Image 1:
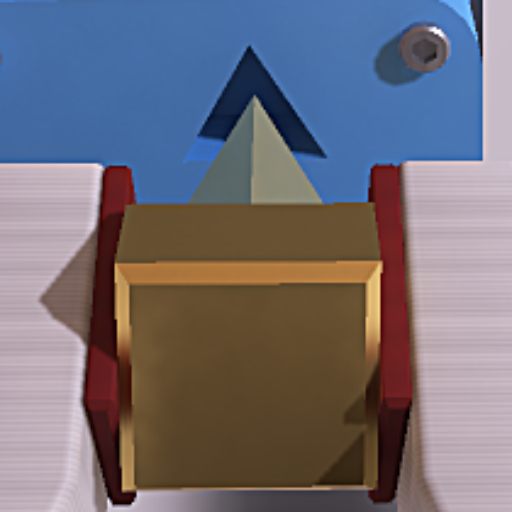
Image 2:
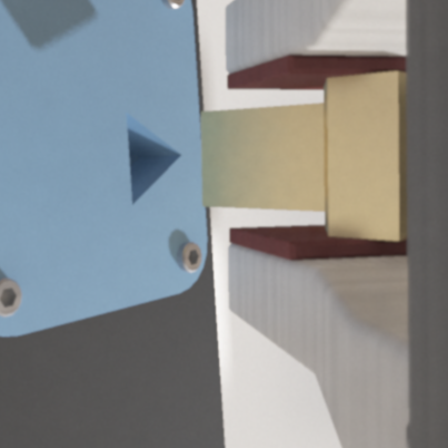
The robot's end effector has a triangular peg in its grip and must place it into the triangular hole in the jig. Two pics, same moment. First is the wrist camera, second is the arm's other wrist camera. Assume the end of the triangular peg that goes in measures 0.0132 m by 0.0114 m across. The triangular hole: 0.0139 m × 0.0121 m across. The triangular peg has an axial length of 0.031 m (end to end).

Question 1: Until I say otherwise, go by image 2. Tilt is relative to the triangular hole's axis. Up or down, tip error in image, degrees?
Up 2°
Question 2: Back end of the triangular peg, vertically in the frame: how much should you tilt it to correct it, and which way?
2°, up
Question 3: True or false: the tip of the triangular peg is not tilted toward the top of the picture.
False
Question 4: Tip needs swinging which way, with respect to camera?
Away from the camera.
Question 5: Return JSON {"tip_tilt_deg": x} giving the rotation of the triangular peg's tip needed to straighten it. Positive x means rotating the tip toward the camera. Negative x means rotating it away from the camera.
{"tip_tilt_deg": -2}
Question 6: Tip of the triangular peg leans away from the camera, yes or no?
No
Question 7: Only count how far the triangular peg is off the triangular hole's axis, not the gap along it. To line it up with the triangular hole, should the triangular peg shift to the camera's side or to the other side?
the camera's side
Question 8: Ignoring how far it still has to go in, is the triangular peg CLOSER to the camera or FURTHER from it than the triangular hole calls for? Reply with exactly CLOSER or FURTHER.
FURTHER
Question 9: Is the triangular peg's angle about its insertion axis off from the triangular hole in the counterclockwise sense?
No.
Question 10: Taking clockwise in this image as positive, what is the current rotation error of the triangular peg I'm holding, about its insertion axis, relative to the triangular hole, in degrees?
+2°
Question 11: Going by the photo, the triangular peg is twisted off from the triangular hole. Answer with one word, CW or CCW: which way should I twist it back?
CCW
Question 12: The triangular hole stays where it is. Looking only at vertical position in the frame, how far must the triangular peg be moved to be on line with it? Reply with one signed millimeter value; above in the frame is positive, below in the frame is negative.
+1 mm
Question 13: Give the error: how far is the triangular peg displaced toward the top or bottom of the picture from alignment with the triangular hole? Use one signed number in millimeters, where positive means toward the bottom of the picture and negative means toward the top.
+1 mm
